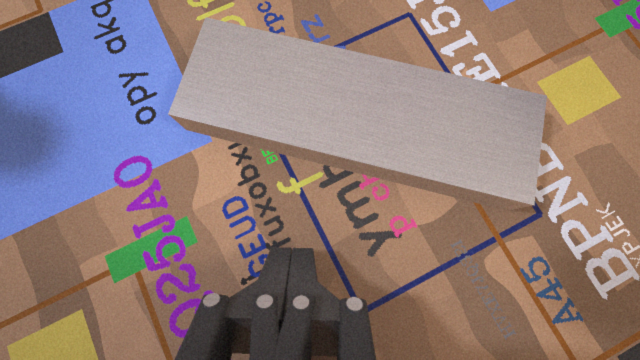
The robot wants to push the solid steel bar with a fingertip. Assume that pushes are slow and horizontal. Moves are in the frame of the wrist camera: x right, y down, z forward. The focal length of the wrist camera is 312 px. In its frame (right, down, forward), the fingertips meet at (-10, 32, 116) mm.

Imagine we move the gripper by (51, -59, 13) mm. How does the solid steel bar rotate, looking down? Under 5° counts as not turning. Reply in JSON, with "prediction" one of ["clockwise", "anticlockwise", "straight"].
{"prediction": "anticlockwise"}
